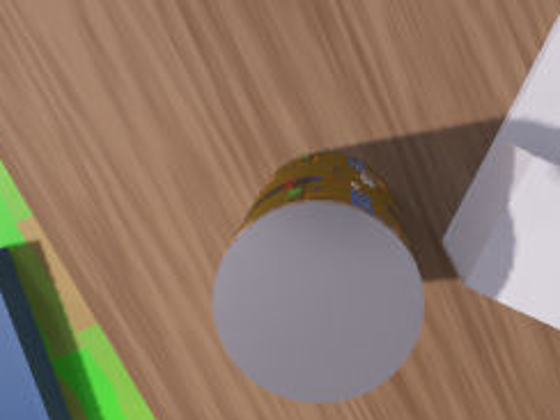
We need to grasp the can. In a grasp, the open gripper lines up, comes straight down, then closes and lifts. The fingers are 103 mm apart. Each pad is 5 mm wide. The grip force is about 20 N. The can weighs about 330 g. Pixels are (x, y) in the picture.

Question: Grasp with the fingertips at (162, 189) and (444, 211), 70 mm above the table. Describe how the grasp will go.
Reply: It slips out as the fingers close.
